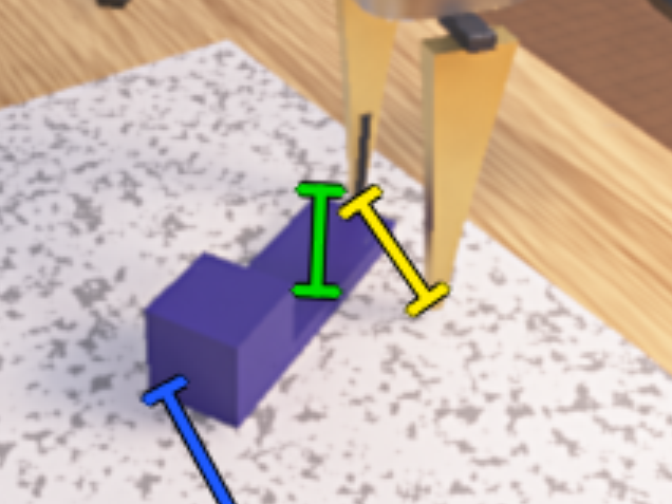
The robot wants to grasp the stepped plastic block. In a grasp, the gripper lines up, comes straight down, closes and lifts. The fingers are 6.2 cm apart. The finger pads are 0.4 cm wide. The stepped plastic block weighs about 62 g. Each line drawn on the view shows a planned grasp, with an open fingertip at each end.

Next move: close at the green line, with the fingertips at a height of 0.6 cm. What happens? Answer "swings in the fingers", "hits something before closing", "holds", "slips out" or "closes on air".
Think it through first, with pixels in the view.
Open fingertips: [316, 291] and [320, 190]
Way in: a finger hits the stepped plastic block at [322, 284].
Answer: hits something before closing
